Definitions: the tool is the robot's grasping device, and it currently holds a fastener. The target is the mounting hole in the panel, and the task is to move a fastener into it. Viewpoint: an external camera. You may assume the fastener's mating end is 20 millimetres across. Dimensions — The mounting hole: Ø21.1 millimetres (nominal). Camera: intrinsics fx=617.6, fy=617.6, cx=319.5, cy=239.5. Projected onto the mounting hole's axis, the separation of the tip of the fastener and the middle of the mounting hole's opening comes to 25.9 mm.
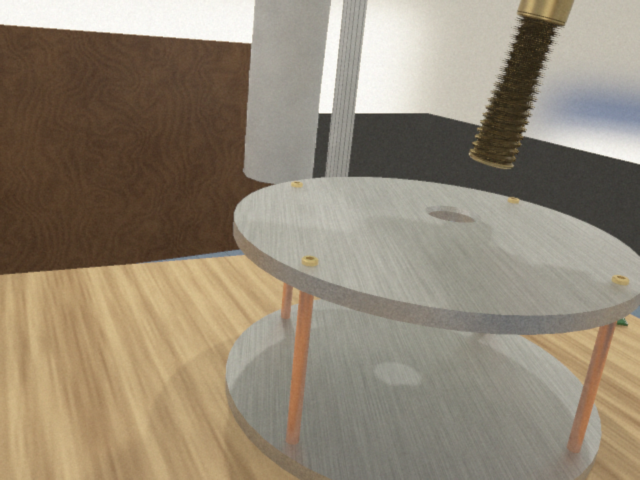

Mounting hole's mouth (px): (452,213)
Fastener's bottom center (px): (490,161)
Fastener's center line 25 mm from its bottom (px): (510,104)
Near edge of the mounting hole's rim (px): (450,220)
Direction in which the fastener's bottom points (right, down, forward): [-0.23, 0.90, 0.36]
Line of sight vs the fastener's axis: 80.1 degrees
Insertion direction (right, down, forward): [-0.10, 0.94, 0.33]
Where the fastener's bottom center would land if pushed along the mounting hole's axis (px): (479,219)
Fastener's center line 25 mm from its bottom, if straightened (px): (501,102)
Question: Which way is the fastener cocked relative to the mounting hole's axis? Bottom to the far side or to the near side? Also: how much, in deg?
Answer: Far side, 0.1 degrees
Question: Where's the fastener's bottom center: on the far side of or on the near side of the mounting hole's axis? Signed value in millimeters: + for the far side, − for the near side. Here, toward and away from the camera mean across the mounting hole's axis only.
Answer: -2
